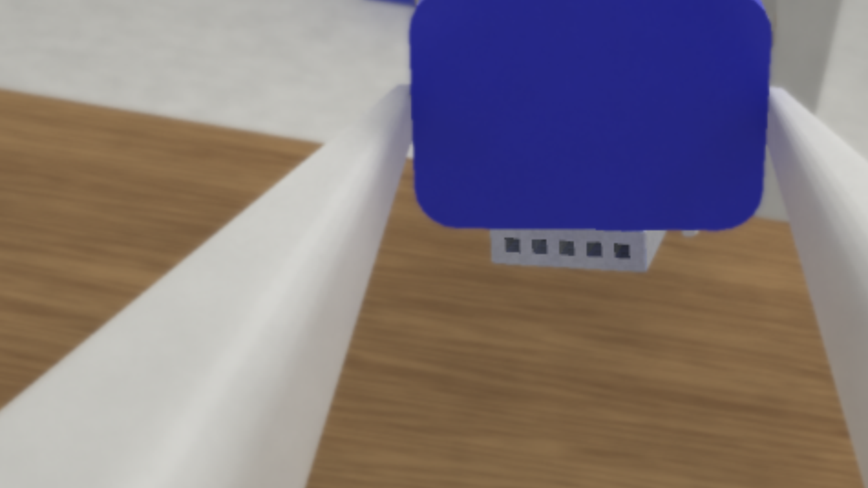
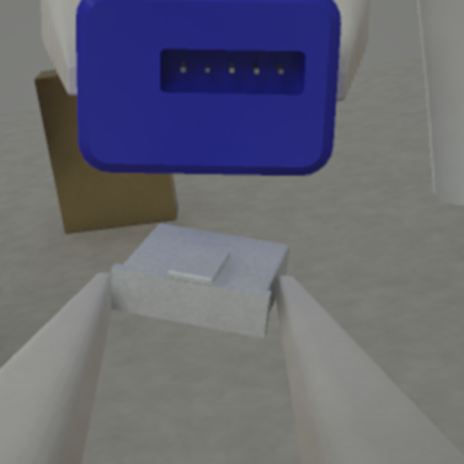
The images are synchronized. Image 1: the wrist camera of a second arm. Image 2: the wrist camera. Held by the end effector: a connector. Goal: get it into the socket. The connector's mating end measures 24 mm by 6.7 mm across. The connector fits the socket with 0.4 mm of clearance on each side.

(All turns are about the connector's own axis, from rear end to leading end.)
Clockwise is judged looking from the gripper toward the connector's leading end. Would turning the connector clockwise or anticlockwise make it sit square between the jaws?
Anticlockwise

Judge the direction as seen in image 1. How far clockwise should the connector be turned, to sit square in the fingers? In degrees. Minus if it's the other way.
+4
